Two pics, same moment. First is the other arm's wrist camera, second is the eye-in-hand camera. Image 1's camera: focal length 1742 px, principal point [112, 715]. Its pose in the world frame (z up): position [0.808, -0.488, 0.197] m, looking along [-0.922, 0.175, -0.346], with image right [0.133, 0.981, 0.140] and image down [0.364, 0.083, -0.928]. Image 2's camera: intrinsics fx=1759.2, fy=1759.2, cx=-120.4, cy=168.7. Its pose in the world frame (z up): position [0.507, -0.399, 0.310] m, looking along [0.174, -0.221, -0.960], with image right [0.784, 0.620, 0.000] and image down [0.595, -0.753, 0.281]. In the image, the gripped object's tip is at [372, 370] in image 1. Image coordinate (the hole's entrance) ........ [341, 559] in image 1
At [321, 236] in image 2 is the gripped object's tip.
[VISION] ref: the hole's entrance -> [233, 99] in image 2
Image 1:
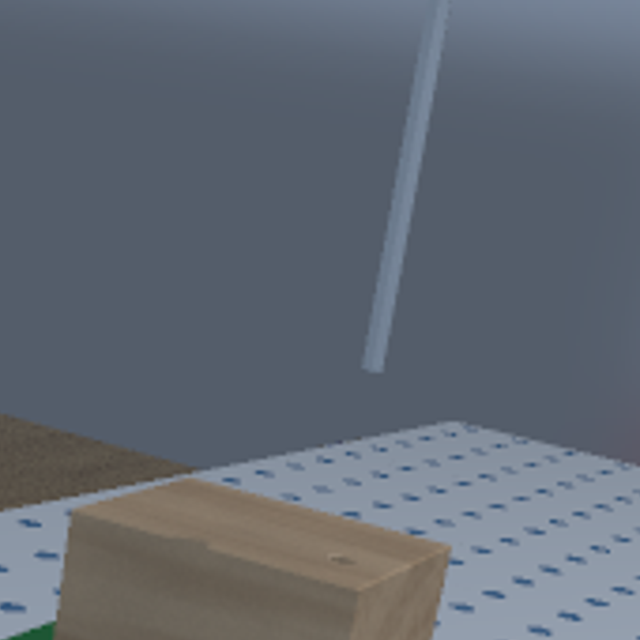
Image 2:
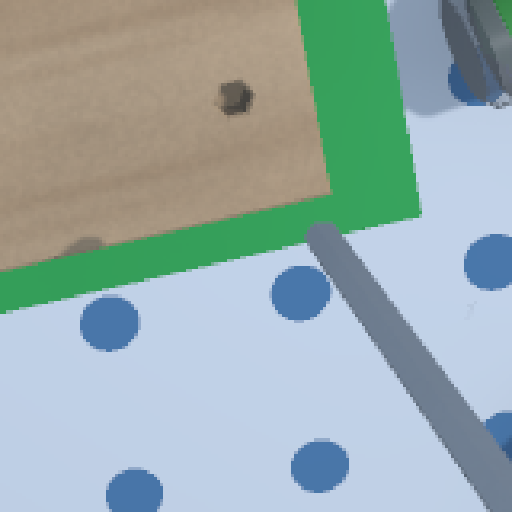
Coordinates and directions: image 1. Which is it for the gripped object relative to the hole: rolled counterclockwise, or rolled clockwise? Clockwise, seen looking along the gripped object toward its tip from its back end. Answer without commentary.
Clockwise

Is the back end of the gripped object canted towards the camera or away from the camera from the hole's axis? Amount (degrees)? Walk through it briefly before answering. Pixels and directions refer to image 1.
If it were straight, the gripped object would be seen about 82° from end-on
It's seen about 79° from end-on
Its back end leans 82 - 79 = 3° towards the camera, so its tip points away from the camera
Final answer: Towards, 3°

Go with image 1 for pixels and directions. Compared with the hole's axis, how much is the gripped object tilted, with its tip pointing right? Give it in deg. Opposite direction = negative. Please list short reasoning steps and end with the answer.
Tip at [372, 370]
30 mm back along its center line: [412, 149]
If it were straight, that would be at [414, 149]
The difference has a component of 2.1 px left
At about 7.46 px/mm, that's 2.1 / 7.46 = 0.3 mm
Its back end leans asin(0.3 / 30) = 1° that way, so its tip points right
Final answer: 1

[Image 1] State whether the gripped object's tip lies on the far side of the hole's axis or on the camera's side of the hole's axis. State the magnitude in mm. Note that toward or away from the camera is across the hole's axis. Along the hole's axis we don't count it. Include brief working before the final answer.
Image 1: tip at [372, 370], hole at [341, 559]
Image 2: tip at [321, 236], hole at [233, 99]
Let g be the gap along the axis, d the offset away from image 1's camera, and s the offset to the right in image 1
s ≈ -0.9 mm
In image 1 it looks 26.8 mm out along the axis: 0.97 g + 0.24 d = 26.8
In image 2 it looks 14.3 mm out along the axis: 0.31 g - 0.95 d + 0.09 s = 14.3
Solving: g = 29.0 mm, d = -5.7 mm
Final answer: Camera's side, 5.7 mm
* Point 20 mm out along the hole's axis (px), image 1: [367, 428]
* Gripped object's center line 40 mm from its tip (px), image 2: [474, 450]
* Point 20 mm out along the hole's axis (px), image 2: [275, 151]
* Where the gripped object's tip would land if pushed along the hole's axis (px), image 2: [254, 147]
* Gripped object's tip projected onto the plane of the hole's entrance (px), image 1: [334, 567]

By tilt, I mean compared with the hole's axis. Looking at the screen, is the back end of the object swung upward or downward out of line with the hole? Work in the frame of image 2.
downward

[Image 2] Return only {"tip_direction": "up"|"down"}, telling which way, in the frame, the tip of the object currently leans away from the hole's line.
{"tip_direction": "up"}
